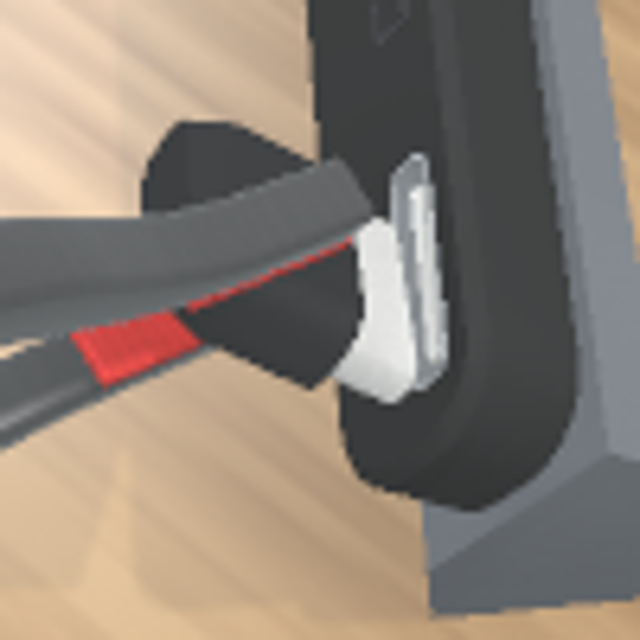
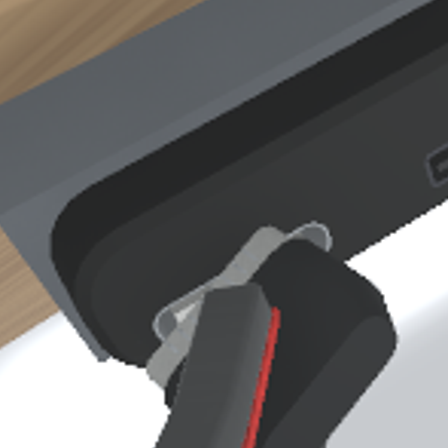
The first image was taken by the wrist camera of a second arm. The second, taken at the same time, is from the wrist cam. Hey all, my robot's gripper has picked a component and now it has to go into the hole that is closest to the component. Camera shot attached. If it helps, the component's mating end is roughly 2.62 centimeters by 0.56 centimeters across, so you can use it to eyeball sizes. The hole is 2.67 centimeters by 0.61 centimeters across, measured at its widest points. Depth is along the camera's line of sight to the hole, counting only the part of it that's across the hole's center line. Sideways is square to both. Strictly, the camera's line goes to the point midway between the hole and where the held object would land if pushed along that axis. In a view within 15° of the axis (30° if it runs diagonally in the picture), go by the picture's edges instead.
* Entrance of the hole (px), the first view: [417, 269]
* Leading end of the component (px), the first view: [392, 313]
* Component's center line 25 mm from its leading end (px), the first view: [181, 210]
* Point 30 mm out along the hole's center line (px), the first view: [167, 185]
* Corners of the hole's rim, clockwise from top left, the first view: [390, 178], [424, 149], [447, 367], [411, 394]
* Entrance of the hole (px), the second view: [245, 282]
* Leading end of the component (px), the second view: [215, 304]
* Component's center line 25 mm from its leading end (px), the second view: [323, 389]
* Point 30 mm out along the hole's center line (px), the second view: [344, 413]
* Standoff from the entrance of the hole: 2.5 mm
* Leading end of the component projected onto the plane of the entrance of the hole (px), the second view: [208, 294]
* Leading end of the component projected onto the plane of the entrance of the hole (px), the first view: [412, 319]
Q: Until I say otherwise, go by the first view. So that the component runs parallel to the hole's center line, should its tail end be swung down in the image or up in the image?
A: Down
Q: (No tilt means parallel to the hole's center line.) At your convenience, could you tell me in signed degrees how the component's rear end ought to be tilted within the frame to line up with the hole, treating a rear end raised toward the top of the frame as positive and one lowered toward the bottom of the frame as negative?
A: -7°
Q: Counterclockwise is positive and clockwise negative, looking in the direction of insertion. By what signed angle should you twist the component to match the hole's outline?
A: -17°
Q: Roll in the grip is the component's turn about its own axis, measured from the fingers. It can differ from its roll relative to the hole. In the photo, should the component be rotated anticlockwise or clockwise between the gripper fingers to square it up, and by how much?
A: It should be rotated 16° clockwise between the fingers.
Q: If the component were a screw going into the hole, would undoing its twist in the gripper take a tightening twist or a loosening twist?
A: It would take a tightening twist of 16 degrees.
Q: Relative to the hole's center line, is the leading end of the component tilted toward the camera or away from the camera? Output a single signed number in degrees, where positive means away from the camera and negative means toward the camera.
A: -8
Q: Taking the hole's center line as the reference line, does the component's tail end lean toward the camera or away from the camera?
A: Away
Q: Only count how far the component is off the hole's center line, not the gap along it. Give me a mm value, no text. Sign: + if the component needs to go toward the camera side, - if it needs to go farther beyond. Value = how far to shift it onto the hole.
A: -2.0
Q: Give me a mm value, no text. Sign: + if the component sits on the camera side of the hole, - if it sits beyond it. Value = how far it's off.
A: 2.0
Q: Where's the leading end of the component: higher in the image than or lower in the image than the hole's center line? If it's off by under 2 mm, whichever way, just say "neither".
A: Lower
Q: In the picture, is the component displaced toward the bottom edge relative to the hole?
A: Yes
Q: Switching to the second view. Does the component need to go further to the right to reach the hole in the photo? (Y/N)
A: Y
